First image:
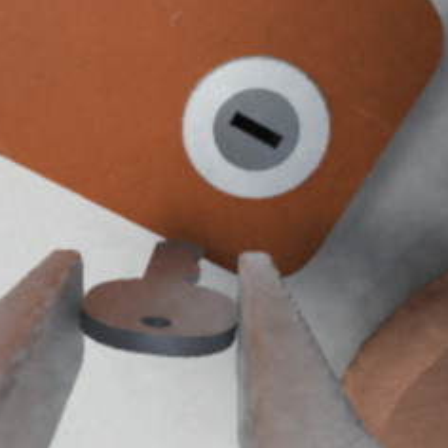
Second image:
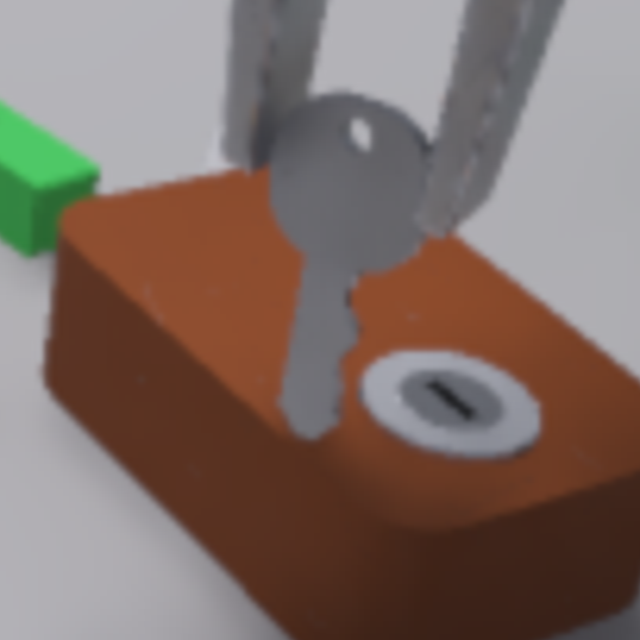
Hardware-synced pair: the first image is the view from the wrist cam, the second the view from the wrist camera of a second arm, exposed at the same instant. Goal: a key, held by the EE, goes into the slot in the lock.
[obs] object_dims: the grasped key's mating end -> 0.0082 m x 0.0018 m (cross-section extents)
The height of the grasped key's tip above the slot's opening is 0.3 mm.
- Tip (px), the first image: (182, 245)
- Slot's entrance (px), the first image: (256, 130)
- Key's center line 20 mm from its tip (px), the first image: (170, 282)
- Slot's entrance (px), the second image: (451, 399)
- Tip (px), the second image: (307, 434)
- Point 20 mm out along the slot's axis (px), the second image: (484, 270)
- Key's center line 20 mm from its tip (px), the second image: (333, 288)
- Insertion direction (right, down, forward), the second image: [-0.08, 0.73, 0.67]
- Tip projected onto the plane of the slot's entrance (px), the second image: (306, 436)
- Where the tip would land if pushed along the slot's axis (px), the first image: (182, 244)

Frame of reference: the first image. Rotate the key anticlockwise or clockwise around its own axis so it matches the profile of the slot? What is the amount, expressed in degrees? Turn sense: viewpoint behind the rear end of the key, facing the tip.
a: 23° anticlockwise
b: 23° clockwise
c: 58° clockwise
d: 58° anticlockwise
b

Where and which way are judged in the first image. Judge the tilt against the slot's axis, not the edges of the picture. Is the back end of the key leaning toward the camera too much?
Yes

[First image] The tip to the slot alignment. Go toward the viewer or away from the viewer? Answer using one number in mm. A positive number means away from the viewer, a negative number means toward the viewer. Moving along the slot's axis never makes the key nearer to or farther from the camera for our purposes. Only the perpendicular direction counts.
-19.8

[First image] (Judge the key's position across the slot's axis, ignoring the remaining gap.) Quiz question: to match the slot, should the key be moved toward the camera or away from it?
Toward it

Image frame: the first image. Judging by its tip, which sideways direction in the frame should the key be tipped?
Left

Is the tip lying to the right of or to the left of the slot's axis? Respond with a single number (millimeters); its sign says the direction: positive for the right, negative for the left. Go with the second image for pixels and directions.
-17.0

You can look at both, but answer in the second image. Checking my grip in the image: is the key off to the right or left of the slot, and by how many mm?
Left, 17.0 mm

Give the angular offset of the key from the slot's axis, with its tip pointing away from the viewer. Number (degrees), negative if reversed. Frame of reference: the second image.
-8
